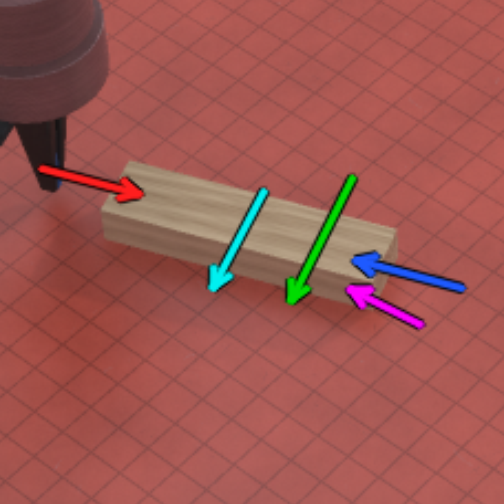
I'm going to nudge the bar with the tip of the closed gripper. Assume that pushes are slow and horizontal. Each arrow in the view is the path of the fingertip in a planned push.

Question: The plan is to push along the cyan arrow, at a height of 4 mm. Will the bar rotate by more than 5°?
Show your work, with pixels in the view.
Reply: The push goes from (264, 191) to (213, 287).
In the view, it goes mostly down.
The center of mass is at (249, 234). Projected to the push's height, it's at (249, 242).
The push's line passes left of the center of mass.
Pushing down, left of the center of mass, turns it counterclockwise.
Answer: Yes
